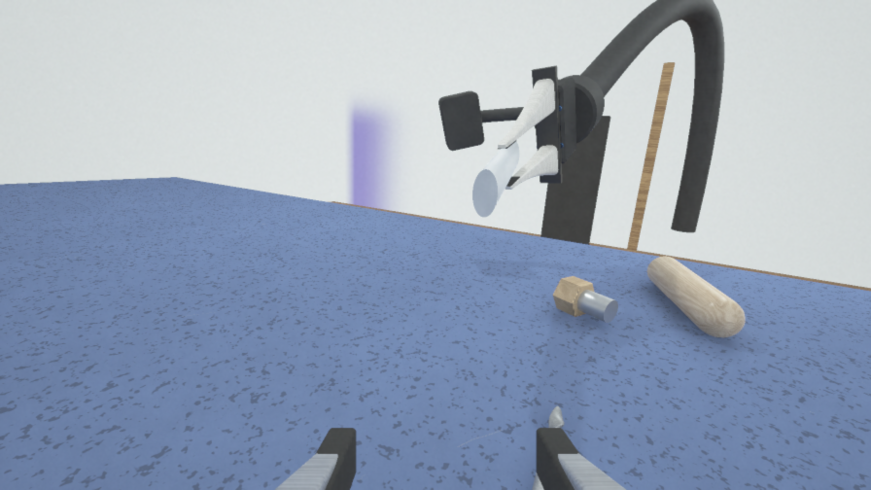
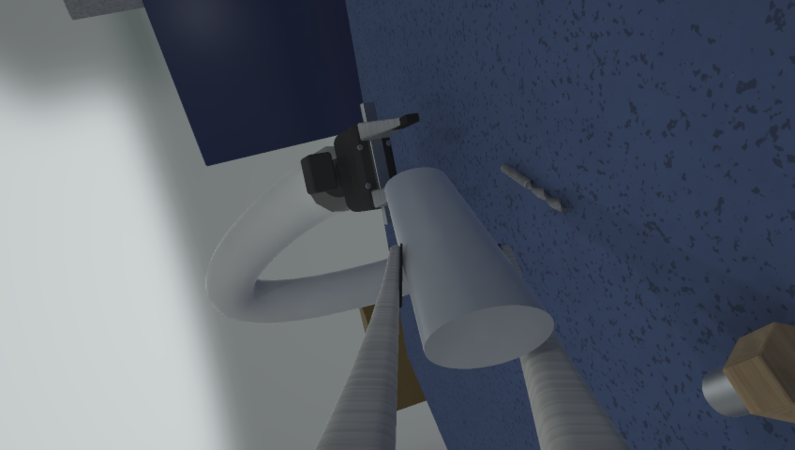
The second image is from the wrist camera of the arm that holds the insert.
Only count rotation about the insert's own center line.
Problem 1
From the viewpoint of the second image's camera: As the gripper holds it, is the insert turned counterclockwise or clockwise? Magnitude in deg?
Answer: counterclockwise, 10°
